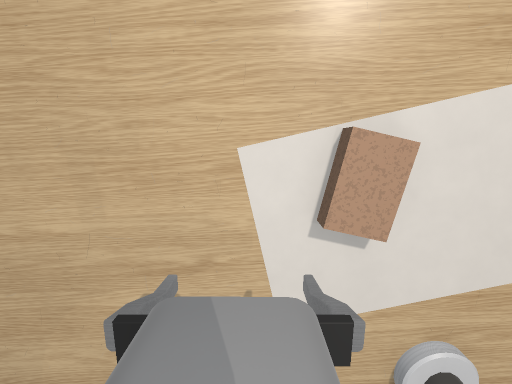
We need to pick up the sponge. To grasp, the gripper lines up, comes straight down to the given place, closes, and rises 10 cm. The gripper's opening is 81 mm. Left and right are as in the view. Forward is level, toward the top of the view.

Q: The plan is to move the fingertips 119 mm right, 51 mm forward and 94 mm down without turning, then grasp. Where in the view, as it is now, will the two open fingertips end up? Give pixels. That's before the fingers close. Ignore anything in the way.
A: (326, 182) and (409, 182)

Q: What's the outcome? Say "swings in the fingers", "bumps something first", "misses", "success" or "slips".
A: success

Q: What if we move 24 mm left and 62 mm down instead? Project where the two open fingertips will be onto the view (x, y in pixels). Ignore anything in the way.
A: (172, 244) and (263, 244)

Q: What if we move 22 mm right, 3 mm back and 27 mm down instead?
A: (218, 267) and (325, 267)

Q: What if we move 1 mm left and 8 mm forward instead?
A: (175, 271) and (302, 271)

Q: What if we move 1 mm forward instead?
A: (177, 280) and (303, 281)

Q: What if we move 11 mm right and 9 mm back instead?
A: (195, 294) and (320, 295)

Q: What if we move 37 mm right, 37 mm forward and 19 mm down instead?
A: (236, 218) and (353, 219)

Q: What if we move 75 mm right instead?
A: (294, 282) and (419, 283)

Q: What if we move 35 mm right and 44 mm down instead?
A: (237, 253) and (336, 253)
